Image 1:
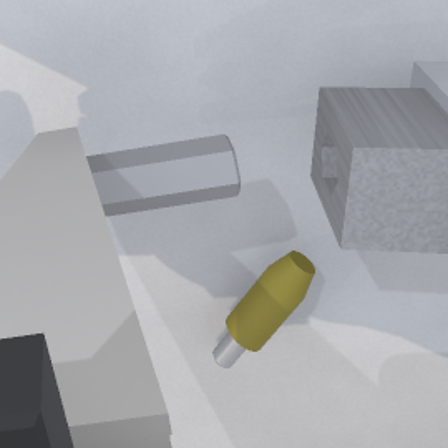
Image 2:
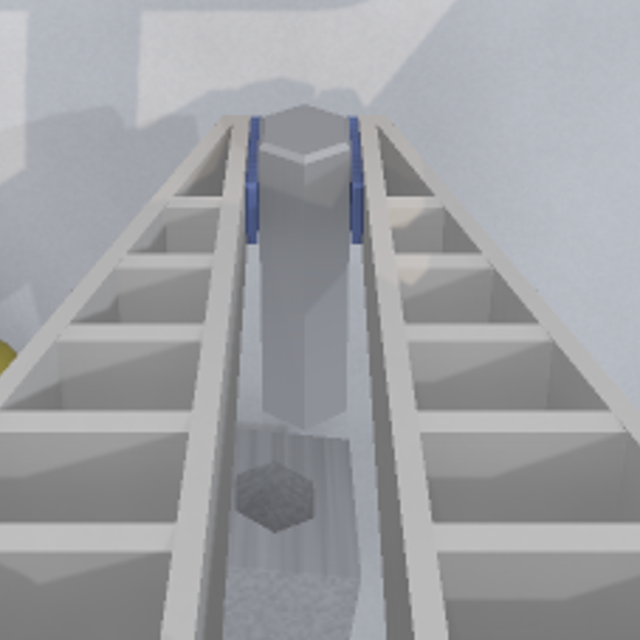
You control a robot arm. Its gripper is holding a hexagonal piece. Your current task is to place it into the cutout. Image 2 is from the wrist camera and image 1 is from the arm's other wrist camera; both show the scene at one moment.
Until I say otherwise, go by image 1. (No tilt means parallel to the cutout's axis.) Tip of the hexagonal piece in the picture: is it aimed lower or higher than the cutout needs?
higher

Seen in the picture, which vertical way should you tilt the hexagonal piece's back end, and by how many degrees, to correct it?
Up, 10°

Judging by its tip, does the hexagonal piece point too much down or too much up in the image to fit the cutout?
up

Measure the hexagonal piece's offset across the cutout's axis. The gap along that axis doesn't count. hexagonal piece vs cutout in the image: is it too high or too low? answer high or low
low

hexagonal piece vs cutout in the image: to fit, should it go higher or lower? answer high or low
high

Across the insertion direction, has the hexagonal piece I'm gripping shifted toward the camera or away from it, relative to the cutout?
It has shifted toward the camera.

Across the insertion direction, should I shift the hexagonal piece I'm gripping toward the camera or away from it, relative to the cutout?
I should shift it away from the camera.

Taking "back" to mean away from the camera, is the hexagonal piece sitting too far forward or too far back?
too far forward
